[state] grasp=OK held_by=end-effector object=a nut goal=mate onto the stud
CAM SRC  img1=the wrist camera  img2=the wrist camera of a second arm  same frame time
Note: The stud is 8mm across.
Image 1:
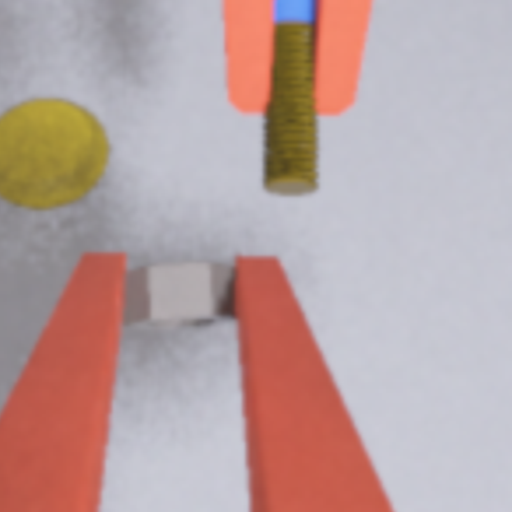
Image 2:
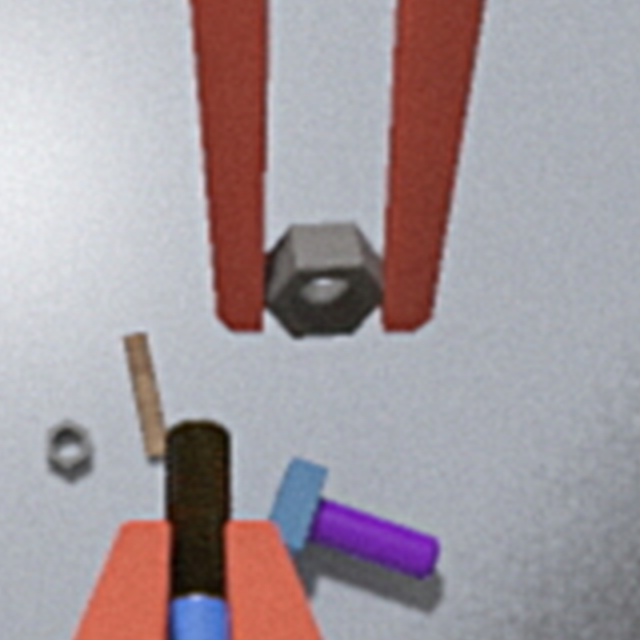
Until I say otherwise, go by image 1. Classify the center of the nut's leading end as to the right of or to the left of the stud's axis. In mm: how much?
14.5 mm left

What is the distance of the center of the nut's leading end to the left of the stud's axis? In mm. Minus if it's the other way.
14.5

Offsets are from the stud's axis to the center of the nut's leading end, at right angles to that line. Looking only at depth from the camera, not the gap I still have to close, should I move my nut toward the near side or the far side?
Toward the far side.

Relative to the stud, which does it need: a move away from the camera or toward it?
away

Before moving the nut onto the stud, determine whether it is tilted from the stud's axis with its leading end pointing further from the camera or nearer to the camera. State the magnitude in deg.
4 degrees nearer

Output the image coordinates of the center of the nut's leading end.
(178, 269)

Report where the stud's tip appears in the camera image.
(290, 189)

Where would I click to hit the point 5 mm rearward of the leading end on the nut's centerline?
(180, 308)

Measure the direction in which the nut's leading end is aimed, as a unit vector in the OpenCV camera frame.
[-0.06, -0.98, 0.21]

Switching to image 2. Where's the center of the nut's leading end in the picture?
(326, 304)

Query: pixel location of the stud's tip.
(198, 434)

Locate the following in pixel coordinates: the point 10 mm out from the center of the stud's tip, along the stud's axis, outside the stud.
(198, 363)

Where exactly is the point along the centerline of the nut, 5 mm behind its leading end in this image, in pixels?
(320, 272)

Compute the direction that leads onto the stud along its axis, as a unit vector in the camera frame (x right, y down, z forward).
[0.00, 0.86, -0.51]

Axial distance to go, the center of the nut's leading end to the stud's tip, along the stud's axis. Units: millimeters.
13.0 mm

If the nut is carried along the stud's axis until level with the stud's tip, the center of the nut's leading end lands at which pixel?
(331, 397)

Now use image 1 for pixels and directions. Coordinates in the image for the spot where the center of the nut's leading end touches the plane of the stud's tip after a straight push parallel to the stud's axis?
(180, 170)

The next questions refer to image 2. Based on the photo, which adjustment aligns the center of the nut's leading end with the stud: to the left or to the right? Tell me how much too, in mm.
15.3 mm left

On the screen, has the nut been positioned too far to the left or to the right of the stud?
It has been positioned too far to the right.
